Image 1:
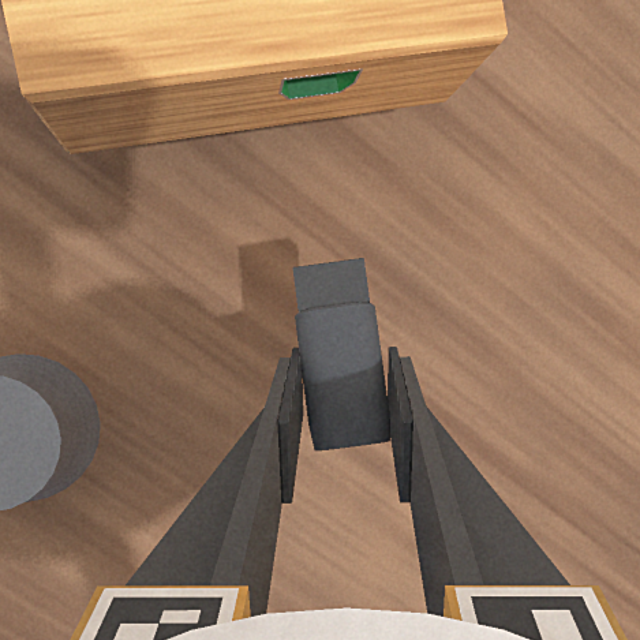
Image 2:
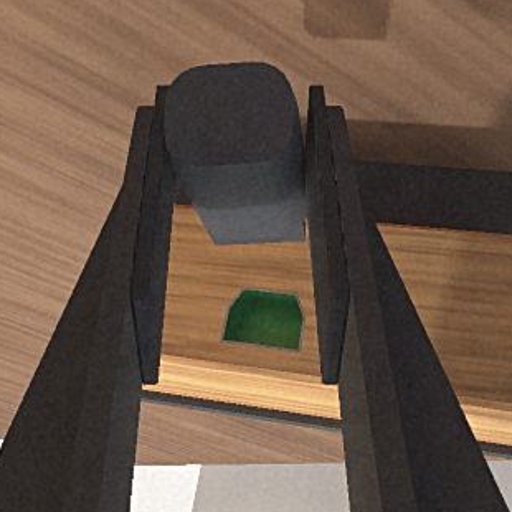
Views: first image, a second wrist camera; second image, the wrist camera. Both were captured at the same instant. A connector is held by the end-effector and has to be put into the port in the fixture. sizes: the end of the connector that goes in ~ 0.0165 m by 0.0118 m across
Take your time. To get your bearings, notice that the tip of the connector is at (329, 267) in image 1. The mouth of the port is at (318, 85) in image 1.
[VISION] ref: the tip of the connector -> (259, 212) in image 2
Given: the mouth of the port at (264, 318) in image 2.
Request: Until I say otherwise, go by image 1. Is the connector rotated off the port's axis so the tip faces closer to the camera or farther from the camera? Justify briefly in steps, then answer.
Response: If it were straight, the connector would be seen about 86° from end-on
It's seen about 77° from end-on
Its back end leans 86 - 77 = 9° closer to the camera, so its tip points farther from the camera
=> farther
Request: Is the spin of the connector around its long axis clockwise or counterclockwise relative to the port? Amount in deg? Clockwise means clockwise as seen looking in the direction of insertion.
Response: 10 deg counterclockwise
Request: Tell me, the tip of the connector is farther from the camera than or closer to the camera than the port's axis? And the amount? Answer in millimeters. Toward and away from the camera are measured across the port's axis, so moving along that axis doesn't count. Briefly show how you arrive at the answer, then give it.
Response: Image 1: tip at (329, 267), port at (318, 85)
Image 2: tip at (259, 212), port at (264, 318)
Let g be the gap along the axis, d the offset away from image 1's camera, and s the offset to the right in image 1
s ≈ -5.3 mm
In image 1 it looks 39.6 mm out along the axis: 0.95 g + 0.32 d + 0.01 s = 39.6
In image 2 it looks 17.6 mm out along the axis: 0.37 g + 0.86 d + 0.34 s = 17.6
Solving: g = 39.9 mm, d = 5.4 mm
=> 5.4 mm farther
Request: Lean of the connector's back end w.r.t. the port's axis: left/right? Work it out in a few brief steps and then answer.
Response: Tip at (329, 267)
30 mm back along its center line: (345, 393)
If it were straight, that would be at (352, 391)
The difference has a component of 6.7 px left
At about 4.22 px/mm, that's 6.7 / 4.22 = 1.6 mm
Its back end leans asin(1.6 / 30) = 3° that way, so its tip points right
=> left
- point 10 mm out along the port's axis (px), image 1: (326, 130)
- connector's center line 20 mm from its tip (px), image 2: (246, 172)
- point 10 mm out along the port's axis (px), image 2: (257, 301)
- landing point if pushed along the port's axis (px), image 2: (287, 293)
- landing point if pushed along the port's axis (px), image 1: (297, 98)
